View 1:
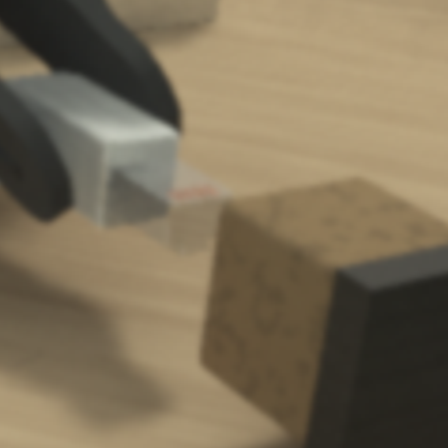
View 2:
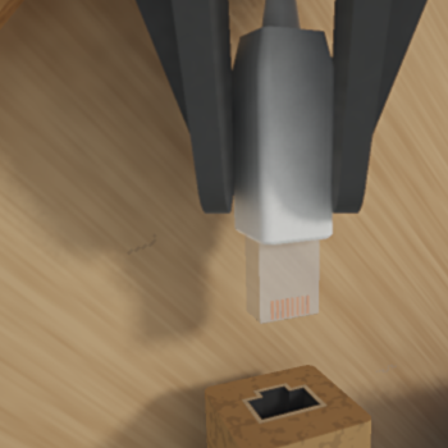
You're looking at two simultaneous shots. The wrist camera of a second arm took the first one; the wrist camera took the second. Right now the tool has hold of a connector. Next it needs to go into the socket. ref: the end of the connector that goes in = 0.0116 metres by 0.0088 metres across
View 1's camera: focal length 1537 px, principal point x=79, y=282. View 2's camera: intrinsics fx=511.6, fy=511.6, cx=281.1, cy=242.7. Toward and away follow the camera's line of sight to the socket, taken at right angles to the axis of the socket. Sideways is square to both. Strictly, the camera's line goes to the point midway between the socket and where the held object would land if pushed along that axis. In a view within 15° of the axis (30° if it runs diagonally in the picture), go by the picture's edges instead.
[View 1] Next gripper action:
It's lined up and straight, so slide it straight in.
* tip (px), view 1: x=200, y=219
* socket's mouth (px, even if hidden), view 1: x=283, y=272
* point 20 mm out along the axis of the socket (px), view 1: x=194, y=215
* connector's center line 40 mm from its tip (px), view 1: x=53, y=125
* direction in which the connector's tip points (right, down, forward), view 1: [0.54, 0.41, -0.74]
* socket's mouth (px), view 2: x=284, y=402
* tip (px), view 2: x=282, y=313
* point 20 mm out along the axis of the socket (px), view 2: x=283, y=305
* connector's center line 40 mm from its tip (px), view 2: x=281, y=87
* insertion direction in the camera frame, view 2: [0.01, 0.97, 0.23]
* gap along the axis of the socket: 18.4 mm
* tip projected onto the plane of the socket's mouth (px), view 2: x=282, y=403
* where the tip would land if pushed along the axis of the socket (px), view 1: x=282, y=272
